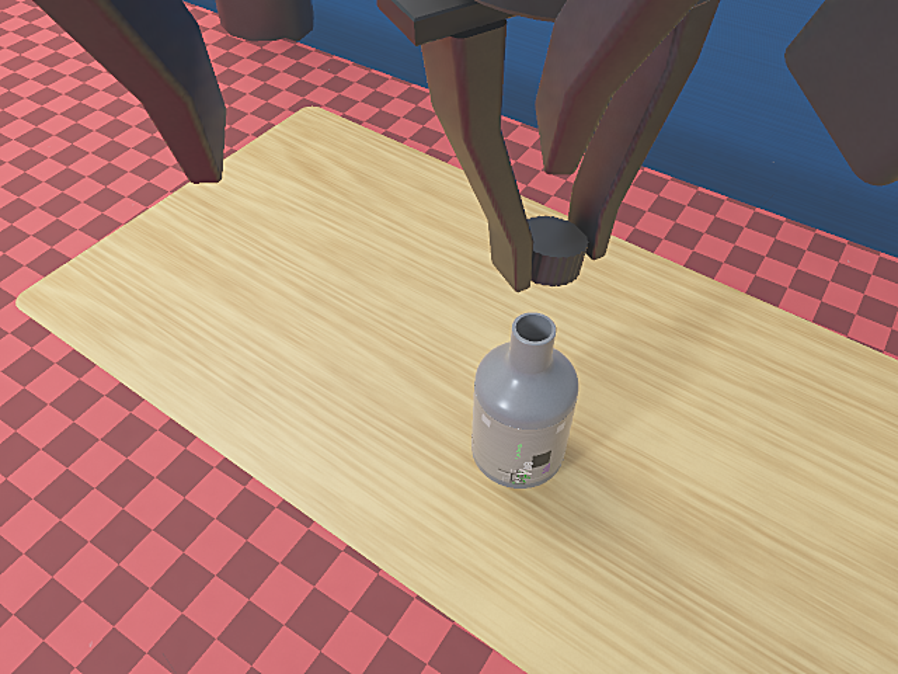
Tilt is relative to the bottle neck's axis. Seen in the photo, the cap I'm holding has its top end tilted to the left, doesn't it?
No
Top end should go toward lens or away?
toward
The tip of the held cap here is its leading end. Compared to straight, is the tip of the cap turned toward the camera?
Yes
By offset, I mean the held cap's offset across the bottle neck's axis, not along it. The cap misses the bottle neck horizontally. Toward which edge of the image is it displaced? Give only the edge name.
right
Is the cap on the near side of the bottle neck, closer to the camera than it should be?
Yes
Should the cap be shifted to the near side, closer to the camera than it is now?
No
